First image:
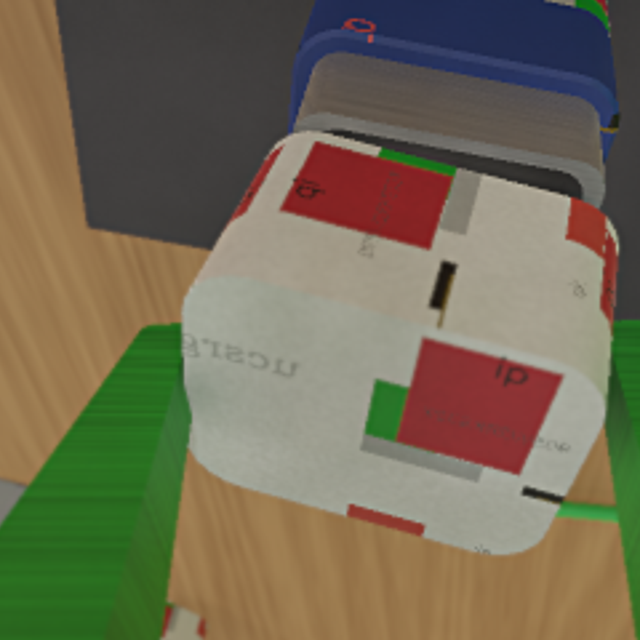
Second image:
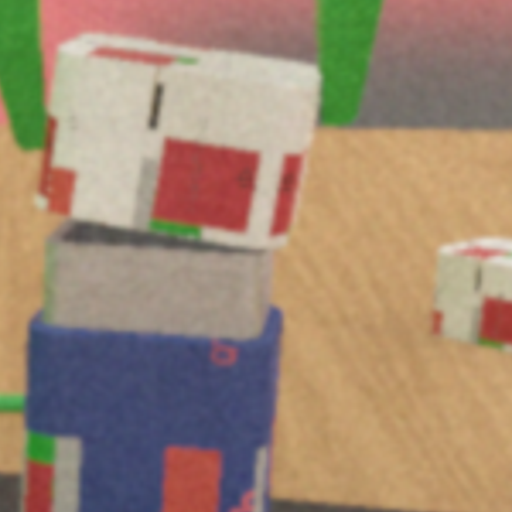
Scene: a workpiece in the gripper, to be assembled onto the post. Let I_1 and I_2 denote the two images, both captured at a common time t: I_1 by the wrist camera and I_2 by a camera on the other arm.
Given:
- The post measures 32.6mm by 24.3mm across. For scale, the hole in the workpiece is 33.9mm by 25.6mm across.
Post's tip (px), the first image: (432, 234)
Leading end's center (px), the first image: (423, 276)
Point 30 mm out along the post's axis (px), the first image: (407, 446)
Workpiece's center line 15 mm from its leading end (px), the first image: (395, 368)
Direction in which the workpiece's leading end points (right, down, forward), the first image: [0.22, -0.72, 0.66]
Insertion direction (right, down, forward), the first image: [0.11, -0.75, 0.65]
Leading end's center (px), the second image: (166, 214)
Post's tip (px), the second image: (161, 234)
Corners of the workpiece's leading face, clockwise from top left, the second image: (27, 211), (64, 178), (297, 216), (281, 254)
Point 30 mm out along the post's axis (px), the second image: (172, 32)
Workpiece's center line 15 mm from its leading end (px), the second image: (183, 116)
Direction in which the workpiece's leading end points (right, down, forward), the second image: [-0.10, 0.93, 0.35]
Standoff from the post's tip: 2.4 mm
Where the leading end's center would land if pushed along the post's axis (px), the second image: (165, 229)
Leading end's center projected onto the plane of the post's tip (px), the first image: (425, 263)
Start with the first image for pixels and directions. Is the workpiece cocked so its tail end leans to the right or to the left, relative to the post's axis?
Left
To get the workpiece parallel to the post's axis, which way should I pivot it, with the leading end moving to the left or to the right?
Left
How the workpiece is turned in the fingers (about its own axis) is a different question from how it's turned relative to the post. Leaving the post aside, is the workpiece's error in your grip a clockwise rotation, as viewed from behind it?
Yes
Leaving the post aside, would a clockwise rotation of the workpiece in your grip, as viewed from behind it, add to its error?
Yes
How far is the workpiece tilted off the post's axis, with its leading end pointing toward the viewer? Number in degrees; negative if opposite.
-1
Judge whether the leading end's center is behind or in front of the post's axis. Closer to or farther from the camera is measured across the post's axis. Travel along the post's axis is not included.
Behind
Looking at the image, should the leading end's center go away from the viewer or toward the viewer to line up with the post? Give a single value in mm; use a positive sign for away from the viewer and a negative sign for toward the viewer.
-4.1
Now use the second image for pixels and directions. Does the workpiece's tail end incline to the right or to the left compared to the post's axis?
Right
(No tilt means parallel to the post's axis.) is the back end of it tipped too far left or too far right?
right
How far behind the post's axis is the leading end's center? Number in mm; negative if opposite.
+4.1
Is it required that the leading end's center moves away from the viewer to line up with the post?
No
